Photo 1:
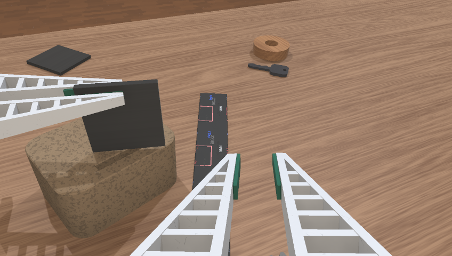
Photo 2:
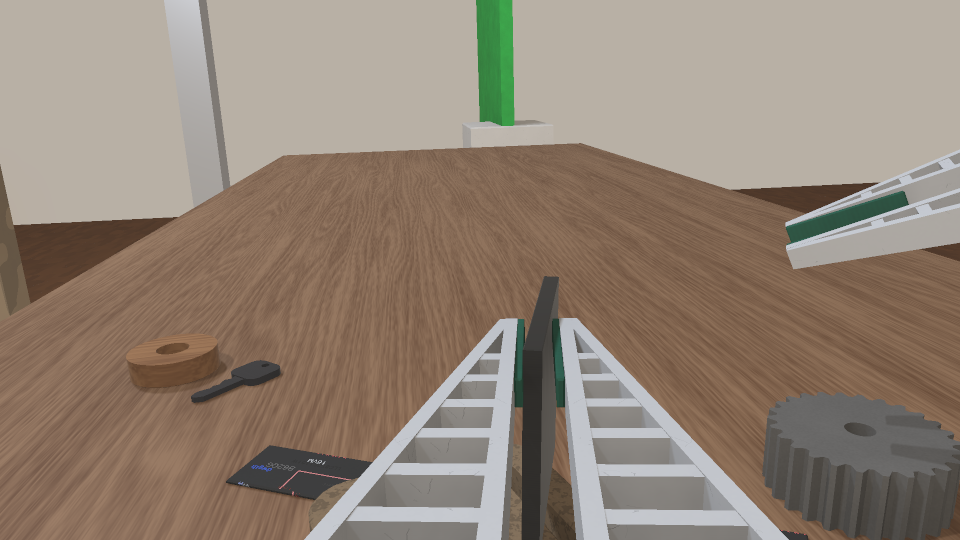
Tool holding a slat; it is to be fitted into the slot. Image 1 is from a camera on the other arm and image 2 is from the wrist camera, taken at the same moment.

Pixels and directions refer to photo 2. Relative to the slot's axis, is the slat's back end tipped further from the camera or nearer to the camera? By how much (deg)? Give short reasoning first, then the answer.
If it were straight, the slat would be seen about 56° from end-on
It's seen about 54° from end-on
Its back end leans 56 - 54 = 2° nearer to the camera, so its leading end points further from the camera
So: Nearer, 2 degrees

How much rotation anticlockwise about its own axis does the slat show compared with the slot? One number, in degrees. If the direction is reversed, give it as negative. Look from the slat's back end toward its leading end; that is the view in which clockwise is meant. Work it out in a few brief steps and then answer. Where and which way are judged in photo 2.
Across its leading end, its midline runs from (532, 495) to (548, 496)
Matched to the slot, that would run from (533, 498) to (547, 493)
So it's rolled about 35° clockwise
So: -35

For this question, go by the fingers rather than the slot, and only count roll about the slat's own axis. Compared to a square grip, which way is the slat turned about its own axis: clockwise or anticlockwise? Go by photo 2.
Clockwise

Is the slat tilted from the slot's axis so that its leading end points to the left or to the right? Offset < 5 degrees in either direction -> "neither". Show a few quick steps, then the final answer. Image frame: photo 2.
Leading end at (540, 496)
30 mm back along its center line: (542, 378)
If it were straight, that would be at (539, 375)
The difference has a component of 2.8 px to the right
At about 4.62 px/mm, that's 2.8 / 4.62 = 0.6 mm
Its back end leans asin(0.6 / 30) = 1° that way, so its leading end points to the left
So: neither
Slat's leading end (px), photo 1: (129, 147)
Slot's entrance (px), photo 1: (130, 150)
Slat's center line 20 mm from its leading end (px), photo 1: (124, 122)
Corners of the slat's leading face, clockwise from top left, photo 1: (93, 148), (165, 142), (165, 146), (93, 152)
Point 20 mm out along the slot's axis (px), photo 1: (126, 124)
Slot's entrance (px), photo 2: (540, 505)
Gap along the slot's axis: 2.4 mm
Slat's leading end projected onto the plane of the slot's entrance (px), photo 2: (540, 505)
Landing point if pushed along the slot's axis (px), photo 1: (130, 150)

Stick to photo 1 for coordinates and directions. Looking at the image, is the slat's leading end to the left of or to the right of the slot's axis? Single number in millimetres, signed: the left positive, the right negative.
0.0

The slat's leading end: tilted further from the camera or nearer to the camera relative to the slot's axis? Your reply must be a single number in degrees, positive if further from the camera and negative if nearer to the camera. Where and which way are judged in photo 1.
+1

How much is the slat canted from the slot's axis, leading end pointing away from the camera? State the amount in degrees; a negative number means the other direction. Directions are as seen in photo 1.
+1
